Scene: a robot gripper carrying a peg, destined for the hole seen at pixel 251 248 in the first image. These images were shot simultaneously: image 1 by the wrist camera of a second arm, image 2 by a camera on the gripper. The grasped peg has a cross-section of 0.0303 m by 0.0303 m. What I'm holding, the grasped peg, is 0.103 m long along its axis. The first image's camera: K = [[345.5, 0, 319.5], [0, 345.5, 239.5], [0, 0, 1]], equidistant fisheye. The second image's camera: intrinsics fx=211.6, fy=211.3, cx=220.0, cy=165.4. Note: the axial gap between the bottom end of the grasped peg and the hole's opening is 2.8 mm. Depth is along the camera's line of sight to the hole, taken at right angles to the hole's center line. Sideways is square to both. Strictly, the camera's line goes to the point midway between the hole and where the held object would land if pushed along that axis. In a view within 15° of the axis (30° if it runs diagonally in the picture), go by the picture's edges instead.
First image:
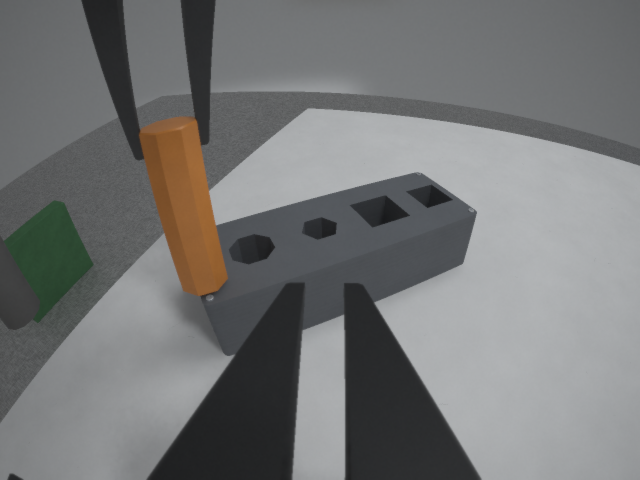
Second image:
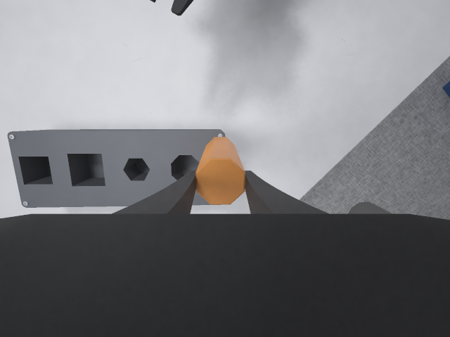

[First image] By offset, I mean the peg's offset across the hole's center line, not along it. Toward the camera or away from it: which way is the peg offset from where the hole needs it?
Toward
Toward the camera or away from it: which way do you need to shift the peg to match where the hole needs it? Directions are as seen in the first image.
Away
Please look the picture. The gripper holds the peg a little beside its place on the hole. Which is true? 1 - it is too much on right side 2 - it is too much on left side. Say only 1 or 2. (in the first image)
2
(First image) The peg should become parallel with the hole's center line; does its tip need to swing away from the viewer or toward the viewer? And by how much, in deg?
3.2° away
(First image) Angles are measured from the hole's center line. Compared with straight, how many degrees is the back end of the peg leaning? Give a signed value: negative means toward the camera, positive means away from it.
+3.2°
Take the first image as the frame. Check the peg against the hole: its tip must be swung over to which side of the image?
Right
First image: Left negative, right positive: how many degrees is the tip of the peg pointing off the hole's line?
-1.9°
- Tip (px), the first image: (204, 280)
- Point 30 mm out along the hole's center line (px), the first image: (244, 213)
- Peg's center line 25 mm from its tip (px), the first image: (195, 248)
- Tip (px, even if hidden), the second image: (220, 150)
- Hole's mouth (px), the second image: (185, 169)
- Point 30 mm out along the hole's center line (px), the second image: (181, 176)
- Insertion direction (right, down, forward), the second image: [-0.04, -0.21, 0.98]
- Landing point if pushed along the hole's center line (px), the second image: (220, 150)
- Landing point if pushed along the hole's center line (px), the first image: (205, 283)
